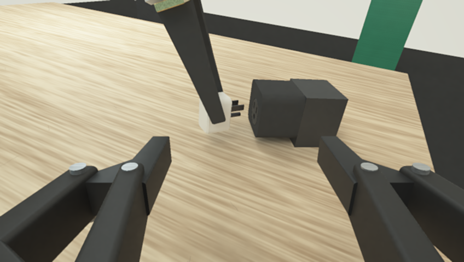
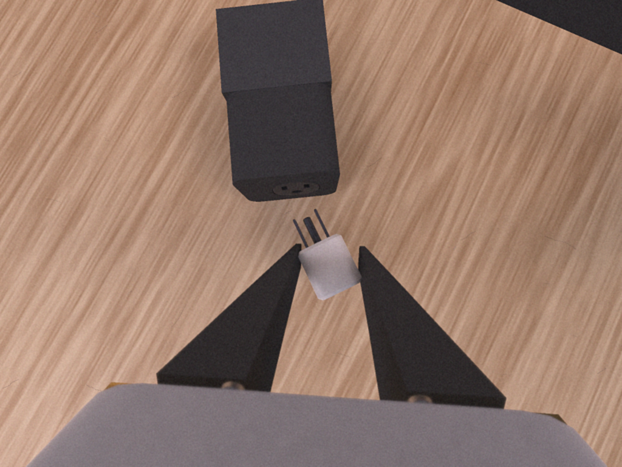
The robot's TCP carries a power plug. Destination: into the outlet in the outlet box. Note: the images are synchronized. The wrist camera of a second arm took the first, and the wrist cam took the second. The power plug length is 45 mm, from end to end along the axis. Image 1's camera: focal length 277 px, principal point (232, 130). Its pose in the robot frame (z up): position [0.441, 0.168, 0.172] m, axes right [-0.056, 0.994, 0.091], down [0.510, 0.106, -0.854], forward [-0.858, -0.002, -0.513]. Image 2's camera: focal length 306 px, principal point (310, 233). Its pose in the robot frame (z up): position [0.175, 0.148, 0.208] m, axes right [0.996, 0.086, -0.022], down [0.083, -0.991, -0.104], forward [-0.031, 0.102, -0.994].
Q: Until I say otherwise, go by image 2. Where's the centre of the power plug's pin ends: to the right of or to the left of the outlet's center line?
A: right

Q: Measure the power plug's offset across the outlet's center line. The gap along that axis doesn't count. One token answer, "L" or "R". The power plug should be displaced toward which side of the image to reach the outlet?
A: L

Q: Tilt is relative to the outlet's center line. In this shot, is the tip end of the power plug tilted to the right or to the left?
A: It's tilted to the left.

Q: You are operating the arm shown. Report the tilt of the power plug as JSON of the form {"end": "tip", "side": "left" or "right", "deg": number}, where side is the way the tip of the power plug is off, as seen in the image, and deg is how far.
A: {"end": "tip", "side": "left", "deg": 20}

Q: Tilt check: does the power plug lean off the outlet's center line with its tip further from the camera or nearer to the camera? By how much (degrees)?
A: further, 2°

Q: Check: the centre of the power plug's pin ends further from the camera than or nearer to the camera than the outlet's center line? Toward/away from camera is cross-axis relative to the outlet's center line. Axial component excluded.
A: nearer

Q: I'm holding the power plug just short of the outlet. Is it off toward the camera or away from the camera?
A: It's off toward the camera.
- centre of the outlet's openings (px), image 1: (254, 111)
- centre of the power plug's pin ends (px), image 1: (240, 109)
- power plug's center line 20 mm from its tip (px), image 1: (224, 111)
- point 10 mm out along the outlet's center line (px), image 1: (246, 111)
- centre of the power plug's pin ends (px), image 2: (305, 216)
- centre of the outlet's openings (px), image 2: (296, 189)
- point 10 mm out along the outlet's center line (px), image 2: (297, 206)
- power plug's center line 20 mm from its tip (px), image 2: (320, 248)
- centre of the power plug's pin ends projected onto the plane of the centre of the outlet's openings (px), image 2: (302, 186)
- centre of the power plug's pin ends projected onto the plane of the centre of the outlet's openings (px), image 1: (255, 109)
